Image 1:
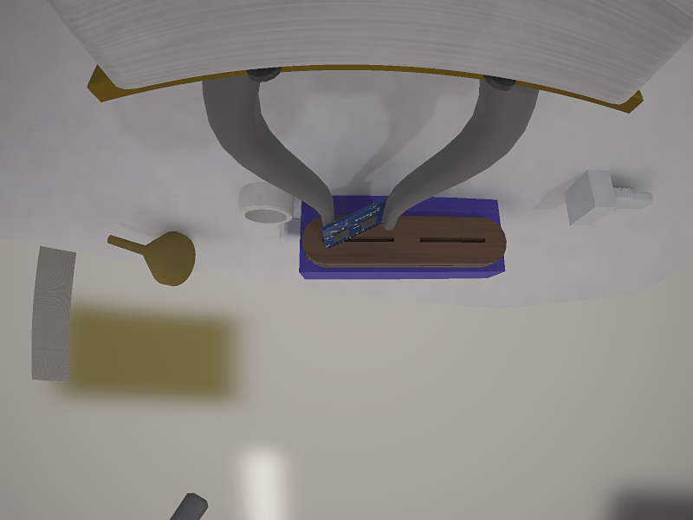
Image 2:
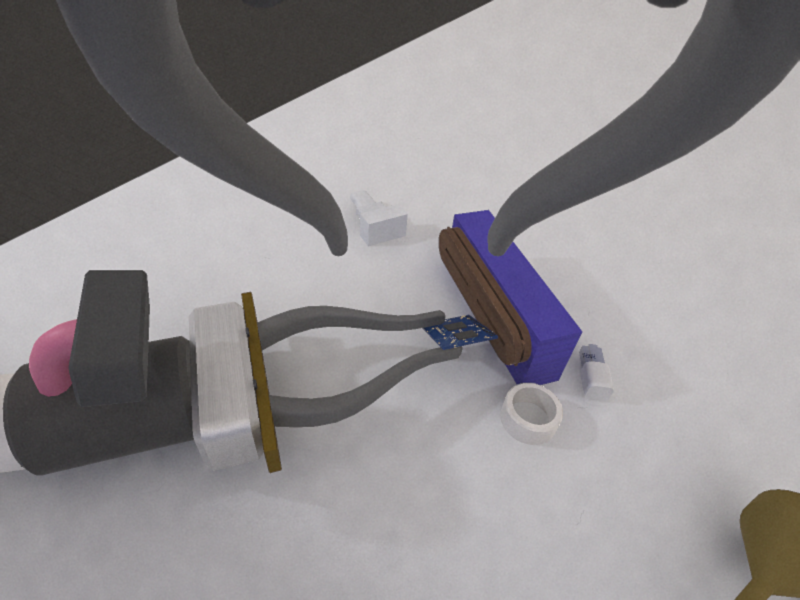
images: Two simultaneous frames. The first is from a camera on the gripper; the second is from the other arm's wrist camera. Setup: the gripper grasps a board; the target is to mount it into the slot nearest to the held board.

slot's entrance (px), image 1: [358, 239]
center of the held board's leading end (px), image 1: [358, 232]
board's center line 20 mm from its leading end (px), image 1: [360, 220]
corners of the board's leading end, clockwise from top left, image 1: [325, 246], [389, 216], [390, 219], [326, 249]
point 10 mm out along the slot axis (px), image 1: [359, 234]
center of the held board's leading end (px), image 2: [482, 325]
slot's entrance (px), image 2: [490, 321]
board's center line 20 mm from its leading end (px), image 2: [451, 332]
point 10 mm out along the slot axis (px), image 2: [474, 324]
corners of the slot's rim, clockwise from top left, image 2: [477, 298], [505, 343], [504, 346], [476, 301]
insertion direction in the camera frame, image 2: [0.95, -0.17, 0.27]
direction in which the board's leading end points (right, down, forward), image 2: [0.95, -0.17, 0.27]
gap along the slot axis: 4.2 mm
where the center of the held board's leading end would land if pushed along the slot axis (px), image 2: [489, 324]
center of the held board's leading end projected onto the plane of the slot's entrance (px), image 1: [358, 235]
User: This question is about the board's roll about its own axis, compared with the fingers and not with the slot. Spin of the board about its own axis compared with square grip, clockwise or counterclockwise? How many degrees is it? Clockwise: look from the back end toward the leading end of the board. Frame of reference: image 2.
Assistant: 26° counterclockwise
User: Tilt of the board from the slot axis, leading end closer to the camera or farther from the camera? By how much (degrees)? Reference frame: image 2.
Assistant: 0°
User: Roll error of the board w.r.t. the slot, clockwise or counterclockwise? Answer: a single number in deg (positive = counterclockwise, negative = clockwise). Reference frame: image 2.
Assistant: 26
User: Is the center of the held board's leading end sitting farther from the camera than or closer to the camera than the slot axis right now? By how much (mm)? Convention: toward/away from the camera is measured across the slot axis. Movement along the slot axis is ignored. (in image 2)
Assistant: 1.7 mm farther
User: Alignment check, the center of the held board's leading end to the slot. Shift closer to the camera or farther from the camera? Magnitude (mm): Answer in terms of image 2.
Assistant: 1.7 mm closer
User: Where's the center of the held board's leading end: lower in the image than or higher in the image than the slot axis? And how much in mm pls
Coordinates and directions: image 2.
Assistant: 1.4 mm lower
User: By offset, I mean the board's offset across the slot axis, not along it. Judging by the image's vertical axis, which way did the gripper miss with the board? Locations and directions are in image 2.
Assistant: Down
